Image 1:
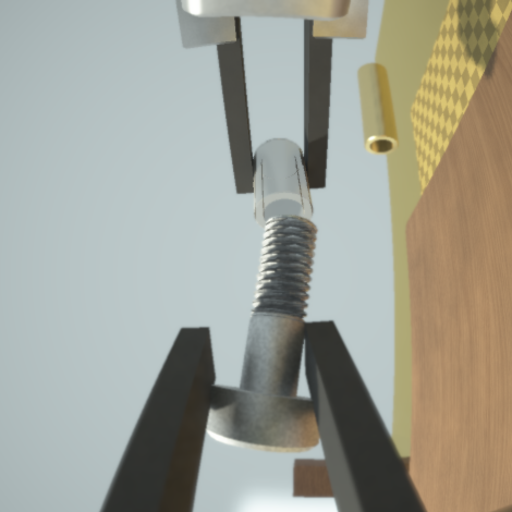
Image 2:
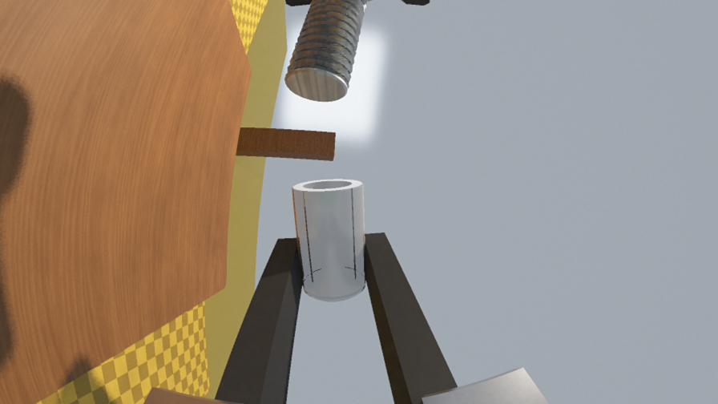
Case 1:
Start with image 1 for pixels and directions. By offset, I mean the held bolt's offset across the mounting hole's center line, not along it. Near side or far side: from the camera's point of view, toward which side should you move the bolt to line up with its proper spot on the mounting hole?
Far side
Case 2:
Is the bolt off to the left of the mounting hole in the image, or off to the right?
It's off to the right.
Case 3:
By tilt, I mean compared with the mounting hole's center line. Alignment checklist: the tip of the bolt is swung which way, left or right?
right
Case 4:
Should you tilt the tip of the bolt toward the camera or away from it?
away
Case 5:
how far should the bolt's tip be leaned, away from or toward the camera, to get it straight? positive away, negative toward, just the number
+17°
